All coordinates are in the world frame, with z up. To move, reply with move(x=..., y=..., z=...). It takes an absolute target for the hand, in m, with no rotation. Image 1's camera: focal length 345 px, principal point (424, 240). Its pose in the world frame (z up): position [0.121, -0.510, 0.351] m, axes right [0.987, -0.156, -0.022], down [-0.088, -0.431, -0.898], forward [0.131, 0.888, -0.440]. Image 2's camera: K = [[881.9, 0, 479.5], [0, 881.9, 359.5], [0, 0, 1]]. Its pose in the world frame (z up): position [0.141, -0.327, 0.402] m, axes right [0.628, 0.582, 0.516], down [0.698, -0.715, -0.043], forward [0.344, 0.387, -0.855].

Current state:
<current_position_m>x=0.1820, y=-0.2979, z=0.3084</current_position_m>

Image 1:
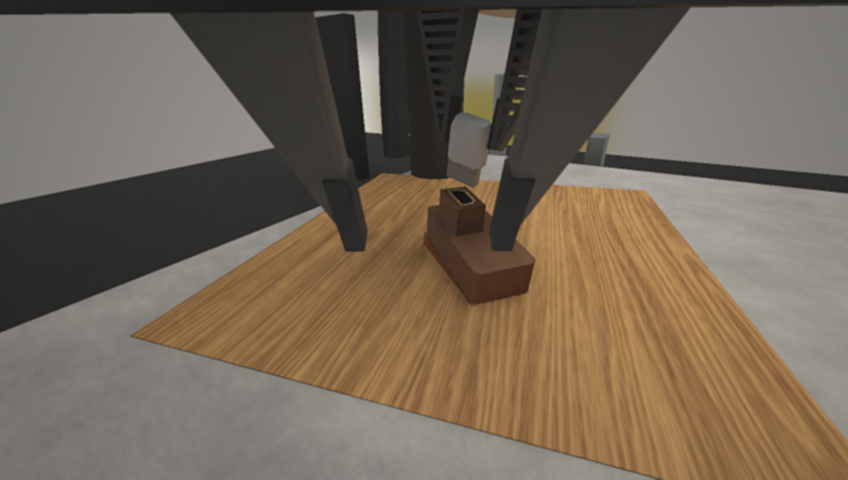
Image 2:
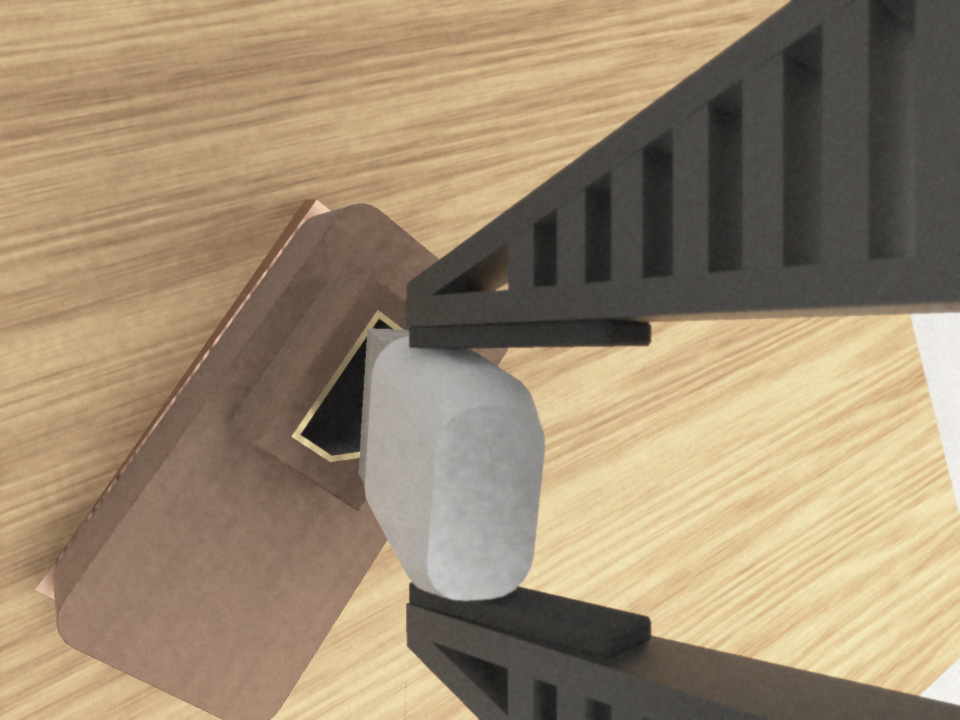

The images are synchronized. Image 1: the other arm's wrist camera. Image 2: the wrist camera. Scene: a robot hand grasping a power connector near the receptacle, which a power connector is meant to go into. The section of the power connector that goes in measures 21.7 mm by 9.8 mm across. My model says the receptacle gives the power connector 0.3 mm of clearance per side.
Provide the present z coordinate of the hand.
0.3084 m
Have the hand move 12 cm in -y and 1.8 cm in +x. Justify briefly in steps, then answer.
Now at x=0.1820, y=-0.2979, z=0.3084
Move by x=0.0180, y=-0.1200, z=0.0000
x: 0.1820 + 0.0180 = 0.2000
y: -0.2979 - 0.1200 = -0.4179
z: 0.3084 + 0.0000 = 0.3084
So: move(x=0.2000, y=-0.4179, z=0.3084)
